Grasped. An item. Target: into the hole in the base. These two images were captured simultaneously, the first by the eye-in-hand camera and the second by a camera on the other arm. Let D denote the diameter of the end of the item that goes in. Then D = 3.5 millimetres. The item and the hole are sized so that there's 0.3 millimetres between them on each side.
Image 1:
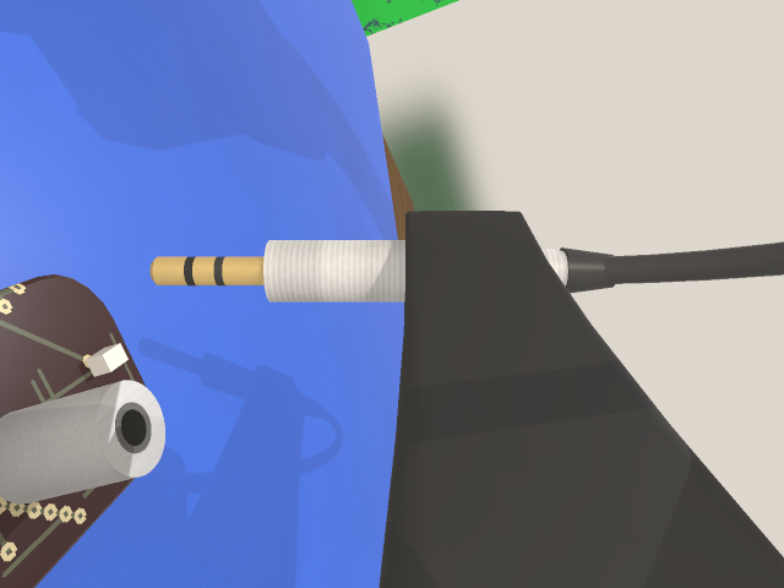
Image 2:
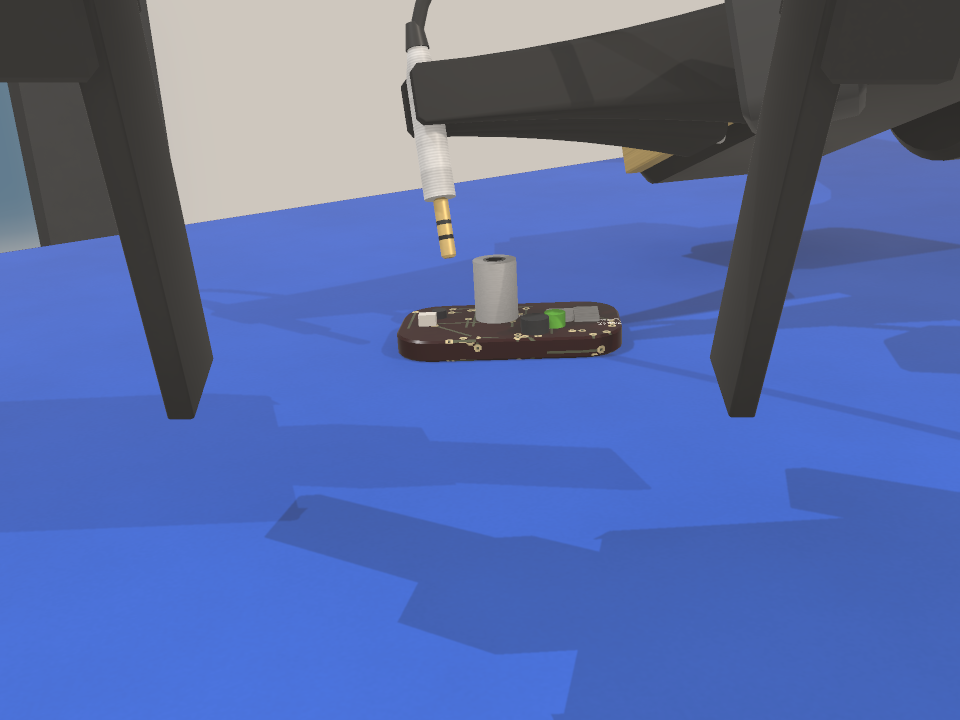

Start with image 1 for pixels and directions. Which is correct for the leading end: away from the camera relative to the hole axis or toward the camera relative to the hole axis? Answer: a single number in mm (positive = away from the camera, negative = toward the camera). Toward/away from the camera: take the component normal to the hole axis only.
6

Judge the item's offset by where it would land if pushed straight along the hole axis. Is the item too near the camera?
No

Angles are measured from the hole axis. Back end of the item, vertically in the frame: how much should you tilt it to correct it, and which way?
16.4°, up

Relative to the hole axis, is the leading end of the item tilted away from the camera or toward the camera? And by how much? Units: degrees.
Toward, 11.2°

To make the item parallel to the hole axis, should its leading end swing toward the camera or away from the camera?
Away

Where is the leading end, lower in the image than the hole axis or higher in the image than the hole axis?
Higher

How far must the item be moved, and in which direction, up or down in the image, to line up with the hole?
17 mm down
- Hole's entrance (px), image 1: (133, 427)
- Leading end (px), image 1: (154, 271)
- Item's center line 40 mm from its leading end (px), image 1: (486, 271)
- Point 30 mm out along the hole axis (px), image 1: (384, 362)
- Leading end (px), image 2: (449, 257)
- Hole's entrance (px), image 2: (494, 259)
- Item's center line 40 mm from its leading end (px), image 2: (423, 87)
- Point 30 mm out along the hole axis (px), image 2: (488, 135)
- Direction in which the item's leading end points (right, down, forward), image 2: [0.15, 0.99, 0.00]
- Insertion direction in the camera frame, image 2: [0.05, 0.94, 0.32]
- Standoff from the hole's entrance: 4 mm
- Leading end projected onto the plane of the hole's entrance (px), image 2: (450, 275)
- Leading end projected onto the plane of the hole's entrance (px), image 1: (125, 280)

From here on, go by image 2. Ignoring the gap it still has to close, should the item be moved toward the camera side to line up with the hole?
No

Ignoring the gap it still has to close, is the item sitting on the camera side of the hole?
Yes
